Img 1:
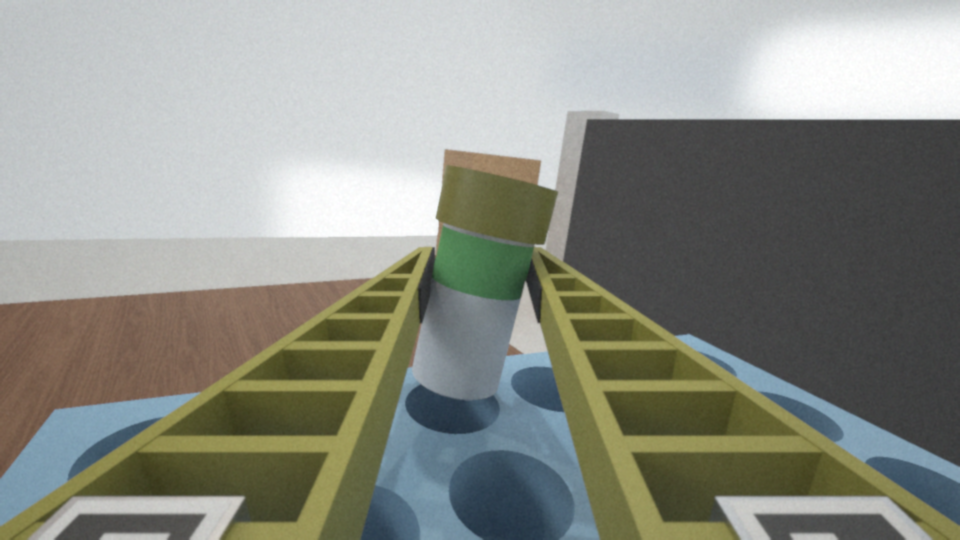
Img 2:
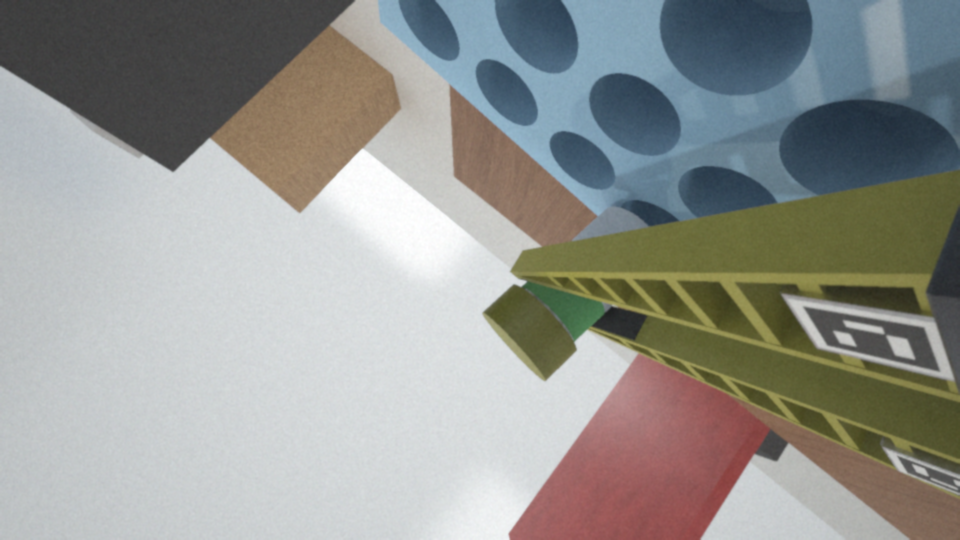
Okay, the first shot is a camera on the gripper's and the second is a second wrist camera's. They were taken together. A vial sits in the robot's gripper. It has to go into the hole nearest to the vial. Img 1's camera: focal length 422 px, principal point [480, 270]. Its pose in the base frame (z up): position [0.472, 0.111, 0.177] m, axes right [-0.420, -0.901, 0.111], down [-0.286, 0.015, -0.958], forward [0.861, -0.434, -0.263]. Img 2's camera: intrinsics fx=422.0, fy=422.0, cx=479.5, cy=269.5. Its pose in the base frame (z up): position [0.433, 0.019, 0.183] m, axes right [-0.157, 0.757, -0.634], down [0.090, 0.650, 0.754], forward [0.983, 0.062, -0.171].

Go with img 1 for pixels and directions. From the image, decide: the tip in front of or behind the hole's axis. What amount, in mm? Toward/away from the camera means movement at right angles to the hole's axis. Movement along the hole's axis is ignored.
behind, 7.0 mm
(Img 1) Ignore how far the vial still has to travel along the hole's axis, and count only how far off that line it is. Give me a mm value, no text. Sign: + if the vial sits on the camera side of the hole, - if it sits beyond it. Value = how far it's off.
-7.0
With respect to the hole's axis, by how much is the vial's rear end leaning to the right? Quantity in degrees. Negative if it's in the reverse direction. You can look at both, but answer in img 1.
6.7
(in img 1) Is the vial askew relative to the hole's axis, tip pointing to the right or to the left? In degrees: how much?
left, 6.7°
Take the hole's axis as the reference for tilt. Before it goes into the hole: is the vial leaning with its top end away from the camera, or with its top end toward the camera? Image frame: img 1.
away
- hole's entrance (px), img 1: [452, 403]
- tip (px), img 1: [454, 379]
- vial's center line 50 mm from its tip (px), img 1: [492, 218]
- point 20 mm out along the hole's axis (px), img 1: [459, 340]
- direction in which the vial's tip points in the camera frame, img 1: [-0.23, 0.96, 0.18]
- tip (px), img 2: [633, 233]
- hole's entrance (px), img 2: [654, 227]
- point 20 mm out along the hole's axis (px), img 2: [621, 269]
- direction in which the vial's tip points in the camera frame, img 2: [0.74, -0.66, 0.15]
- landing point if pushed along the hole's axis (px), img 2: [638, 225]
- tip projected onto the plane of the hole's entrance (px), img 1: [453, 390]
